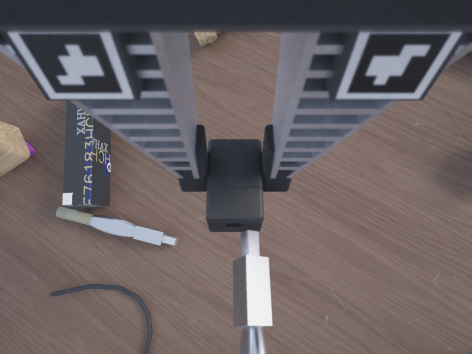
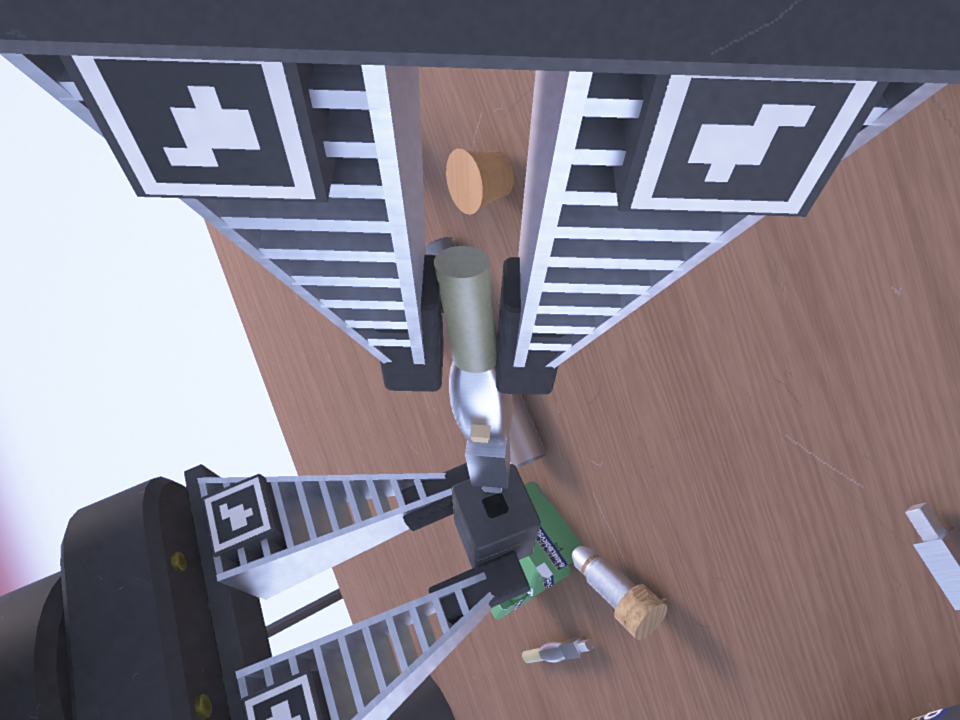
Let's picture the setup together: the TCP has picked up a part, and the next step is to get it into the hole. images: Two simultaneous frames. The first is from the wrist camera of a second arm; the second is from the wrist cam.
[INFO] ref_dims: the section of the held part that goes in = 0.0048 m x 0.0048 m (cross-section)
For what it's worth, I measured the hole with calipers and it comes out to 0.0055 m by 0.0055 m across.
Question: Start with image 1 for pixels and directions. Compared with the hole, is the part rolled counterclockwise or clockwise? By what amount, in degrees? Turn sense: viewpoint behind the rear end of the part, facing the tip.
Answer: 28 degrees clockwise
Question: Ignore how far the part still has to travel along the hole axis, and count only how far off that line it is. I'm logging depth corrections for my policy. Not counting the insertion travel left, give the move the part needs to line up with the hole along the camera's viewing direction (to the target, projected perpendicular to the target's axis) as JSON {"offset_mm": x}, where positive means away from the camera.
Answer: {"offset_mm": -1.3}
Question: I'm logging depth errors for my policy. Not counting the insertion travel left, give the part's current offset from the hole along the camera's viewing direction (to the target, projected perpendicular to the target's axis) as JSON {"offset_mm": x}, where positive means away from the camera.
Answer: {"offset_mm": 1.3}
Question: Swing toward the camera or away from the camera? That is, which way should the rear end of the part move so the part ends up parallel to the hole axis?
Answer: away
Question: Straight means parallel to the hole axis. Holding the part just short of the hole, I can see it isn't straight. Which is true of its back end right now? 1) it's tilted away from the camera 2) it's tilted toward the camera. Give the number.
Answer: 2
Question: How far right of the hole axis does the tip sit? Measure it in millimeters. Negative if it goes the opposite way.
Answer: 4.7
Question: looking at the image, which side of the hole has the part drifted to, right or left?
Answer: right
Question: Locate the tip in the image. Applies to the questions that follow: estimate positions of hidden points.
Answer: [249, 232]
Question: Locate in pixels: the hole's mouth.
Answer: [234, 225]
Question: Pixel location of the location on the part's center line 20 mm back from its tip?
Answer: [251, 298]
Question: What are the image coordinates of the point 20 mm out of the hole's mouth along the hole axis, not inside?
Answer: [234, 291]
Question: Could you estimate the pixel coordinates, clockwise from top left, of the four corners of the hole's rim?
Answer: [226, 223], [243, 223], [243, 227], [226, 227]
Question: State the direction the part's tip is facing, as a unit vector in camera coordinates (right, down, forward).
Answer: [-0.01, -0.89, 0.45]
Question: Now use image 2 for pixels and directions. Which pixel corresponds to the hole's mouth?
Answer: [495, 504]
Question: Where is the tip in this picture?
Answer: [493, 483]
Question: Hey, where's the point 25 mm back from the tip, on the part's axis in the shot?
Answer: [487, 443]
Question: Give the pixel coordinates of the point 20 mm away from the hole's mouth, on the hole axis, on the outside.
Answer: [497, 474]
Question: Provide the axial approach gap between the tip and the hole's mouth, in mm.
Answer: 1.9
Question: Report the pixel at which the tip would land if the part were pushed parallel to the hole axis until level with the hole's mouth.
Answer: [493, 486]
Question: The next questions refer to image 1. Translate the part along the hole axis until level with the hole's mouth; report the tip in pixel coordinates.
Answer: [249, 226]
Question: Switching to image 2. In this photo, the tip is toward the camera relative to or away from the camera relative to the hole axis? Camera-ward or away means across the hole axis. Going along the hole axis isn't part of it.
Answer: away
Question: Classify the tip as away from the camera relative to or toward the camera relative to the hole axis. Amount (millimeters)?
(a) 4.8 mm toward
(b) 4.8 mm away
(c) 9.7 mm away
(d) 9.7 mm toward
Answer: b
